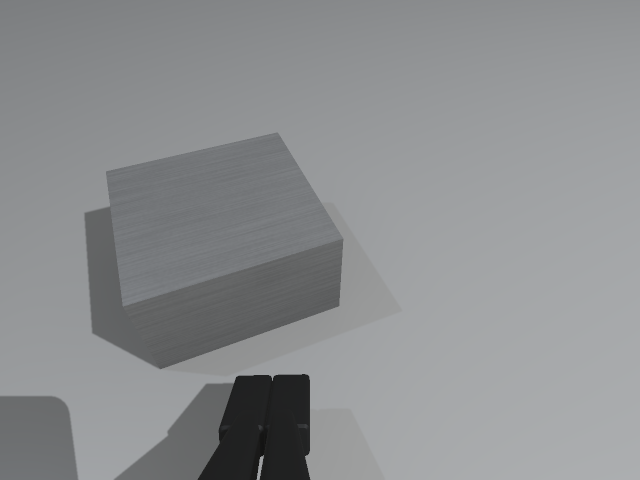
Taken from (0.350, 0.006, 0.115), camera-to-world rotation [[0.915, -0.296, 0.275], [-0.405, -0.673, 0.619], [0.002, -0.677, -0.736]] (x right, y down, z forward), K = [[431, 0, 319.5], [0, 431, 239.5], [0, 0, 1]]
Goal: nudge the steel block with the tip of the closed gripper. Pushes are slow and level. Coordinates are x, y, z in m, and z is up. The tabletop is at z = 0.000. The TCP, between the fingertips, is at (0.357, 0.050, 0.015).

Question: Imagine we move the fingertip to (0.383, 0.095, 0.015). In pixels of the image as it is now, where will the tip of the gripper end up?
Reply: (303, 233)

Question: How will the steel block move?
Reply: It slides, and turns counterclockwise by about 30° (seen from above).
